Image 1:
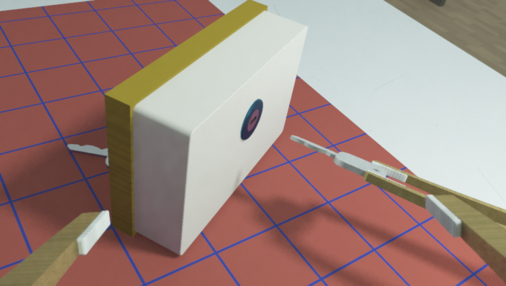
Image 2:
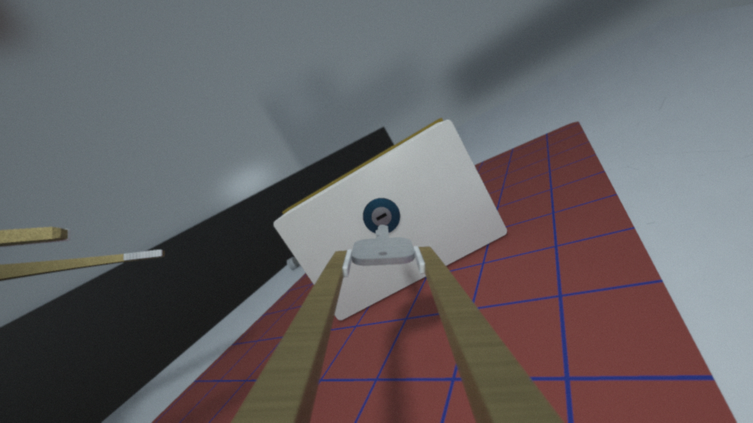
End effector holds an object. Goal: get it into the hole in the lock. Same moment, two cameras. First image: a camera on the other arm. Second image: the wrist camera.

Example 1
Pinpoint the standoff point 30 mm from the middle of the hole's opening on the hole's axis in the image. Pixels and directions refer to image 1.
[302, 141]
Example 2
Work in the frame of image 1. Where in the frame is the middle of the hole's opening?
[253, 120]
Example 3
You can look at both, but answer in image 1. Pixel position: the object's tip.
[291, 136]
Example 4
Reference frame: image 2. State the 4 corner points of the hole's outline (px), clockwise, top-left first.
[375, 217], [385, 212], [387, 215], [377, 221]
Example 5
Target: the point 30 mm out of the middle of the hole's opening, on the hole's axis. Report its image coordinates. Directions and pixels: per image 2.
[381, 229]
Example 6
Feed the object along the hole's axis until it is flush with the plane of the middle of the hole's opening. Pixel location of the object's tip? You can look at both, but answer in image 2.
[381, 216]
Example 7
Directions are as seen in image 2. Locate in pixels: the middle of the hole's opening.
[381, 216]
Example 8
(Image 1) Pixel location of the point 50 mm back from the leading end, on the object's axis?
[379, 174]
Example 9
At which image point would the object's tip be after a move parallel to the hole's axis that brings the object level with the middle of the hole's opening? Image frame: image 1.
[253, 120]
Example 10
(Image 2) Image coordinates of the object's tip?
[381, 226]
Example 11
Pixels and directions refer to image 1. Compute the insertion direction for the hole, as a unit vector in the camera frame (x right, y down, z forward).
[-0.88, -0.40, 0.26]
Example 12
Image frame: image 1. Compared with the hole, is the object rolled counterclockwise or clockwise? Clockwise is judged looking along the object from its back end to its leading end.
Clockwise
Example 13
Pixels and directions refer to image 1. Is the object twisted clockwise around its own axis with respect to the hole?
Yes
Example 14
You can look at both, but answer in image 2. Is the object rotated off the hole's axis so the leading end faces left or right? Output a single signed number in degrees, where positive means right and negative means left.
-1
